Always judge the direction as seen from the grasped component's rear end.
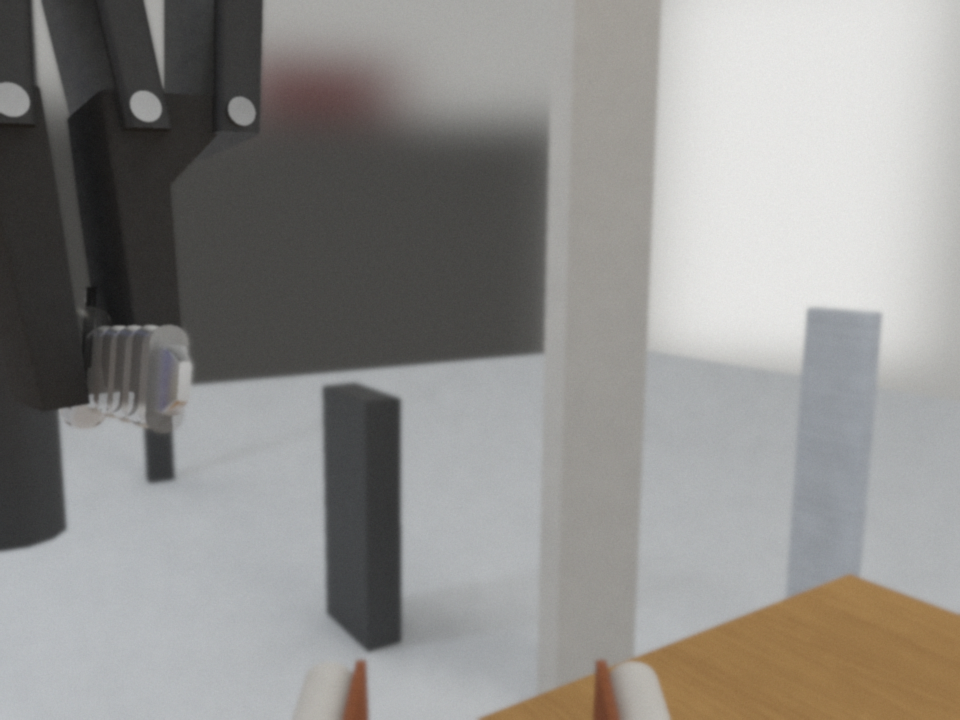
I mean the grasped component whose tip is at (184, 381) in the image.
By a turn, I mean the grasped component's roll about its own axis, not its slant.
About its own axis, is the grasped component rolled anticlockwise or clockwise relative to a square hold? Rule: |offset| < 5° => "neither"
anticlockwise
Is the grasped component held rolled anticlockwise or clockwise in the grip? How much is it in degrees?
anticlockwise, 11°
